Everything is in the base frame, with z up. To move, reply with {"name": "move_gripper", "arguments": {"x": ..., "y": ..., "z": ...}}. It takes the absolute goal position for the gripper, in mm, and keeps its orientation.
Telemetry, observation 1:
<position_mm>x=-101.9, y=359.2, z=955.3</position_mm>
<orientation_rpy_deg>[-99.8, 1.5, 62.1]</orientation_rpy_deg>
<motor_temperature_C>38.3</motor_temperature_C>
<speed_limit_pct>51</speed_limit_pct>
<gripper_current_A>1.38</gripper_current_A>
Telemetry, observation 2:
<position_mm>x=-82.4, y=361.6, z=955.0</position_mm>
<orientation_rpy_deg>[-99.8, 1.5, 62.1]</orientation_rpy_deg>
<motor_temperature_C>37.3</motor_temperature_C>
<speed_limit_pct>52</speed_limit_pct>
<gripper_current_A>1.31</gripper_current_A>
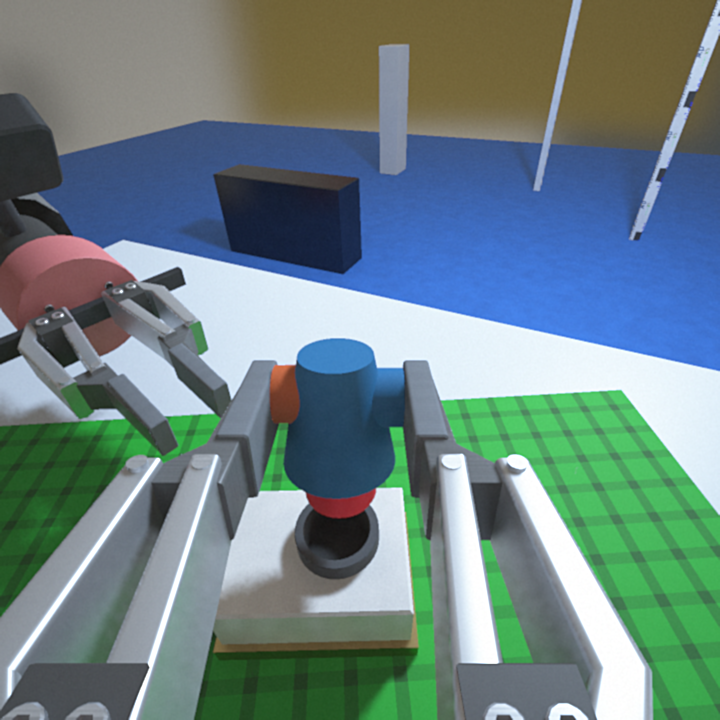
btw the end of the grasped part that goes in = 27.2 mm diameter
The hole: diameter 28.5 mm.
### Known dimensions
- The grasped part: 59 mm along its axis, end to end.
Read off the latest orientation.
[-99.8, 1.5, 62.1]
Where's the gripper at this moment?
x=-82.4, y=361.6, z=955.0
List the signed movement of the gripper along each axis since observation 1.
x=19.5, y=2.4, z=-0.3
